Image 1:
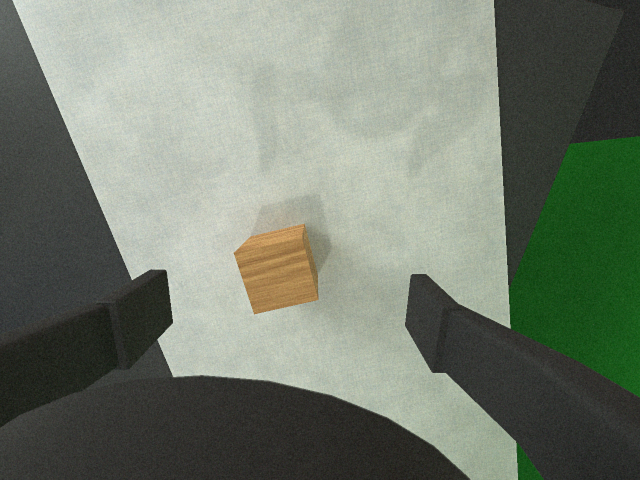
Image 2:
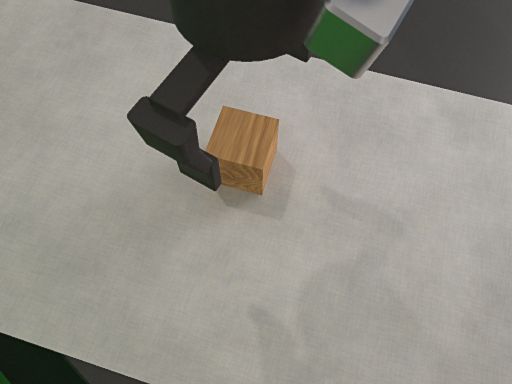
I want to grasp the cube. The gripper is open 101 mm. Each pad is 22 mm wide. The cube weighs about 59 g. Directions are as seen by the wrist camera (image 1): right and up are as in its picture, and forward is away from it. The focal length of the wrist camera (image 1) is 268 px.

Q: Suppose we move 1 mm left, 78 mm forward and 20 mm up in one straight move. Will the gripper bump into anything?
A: No

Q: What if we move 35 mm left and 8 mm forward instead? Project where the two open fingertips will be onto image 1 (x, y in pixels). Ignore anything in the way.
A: (103, 293) and (325, 296)

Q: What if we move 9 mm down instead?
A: (170, 319) and (406, 322)

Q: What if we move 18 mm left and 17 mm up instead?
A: (128, 257) and (366, 262)

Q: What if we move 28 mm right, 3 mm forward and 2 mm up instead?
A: (238, 291) and (467, 294)
